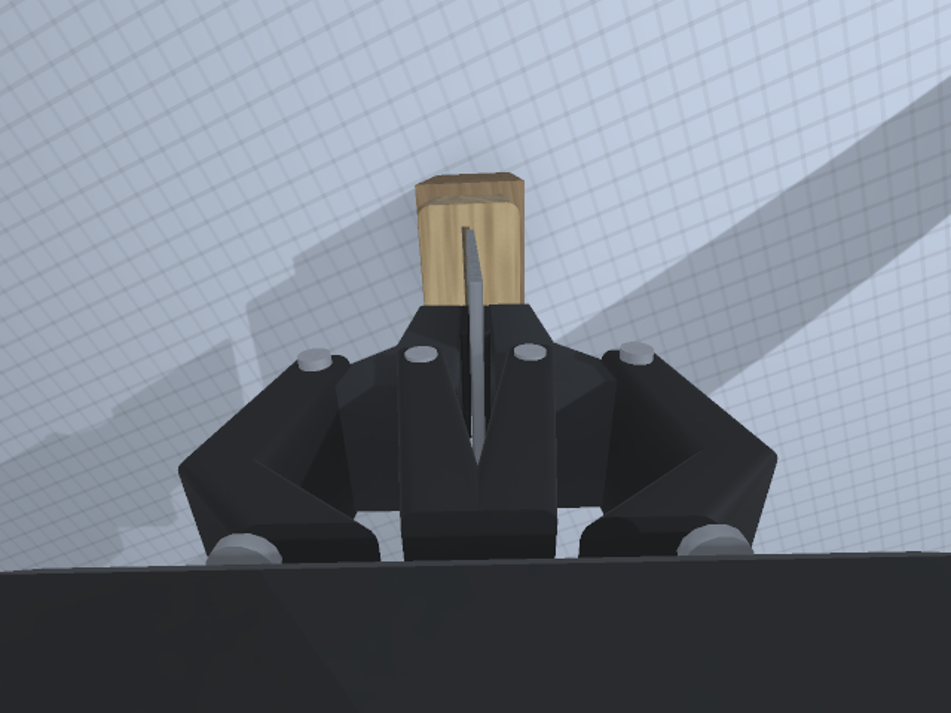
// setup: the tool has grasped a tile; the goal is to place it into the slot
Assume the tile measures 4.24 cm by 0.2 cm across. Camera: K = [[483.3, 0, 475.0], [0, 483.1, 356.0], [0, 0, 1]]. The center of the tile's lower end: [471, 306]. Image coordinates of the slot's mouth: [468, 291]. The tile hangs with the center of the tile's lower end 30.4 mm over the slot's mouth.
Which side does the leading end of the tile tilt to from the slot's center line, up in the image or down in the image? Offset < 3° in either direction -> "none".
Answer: none
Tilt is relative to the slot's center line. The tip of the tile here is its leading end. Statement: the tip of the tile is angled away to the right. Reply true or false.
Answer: false
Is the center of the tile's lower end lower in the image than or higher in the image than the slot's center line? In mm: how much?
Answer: Higher, 3.5 mm
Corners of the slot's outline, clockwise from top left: [461, 226], [469, 226], [474, 349], [467, 349]
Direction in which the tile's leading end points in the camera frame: [-0.02, -0.37, 0.93]
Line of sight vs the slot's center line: 15°
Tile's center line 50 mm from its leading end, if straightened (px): [467, 383]
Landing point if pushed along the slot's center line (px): [473, 280]
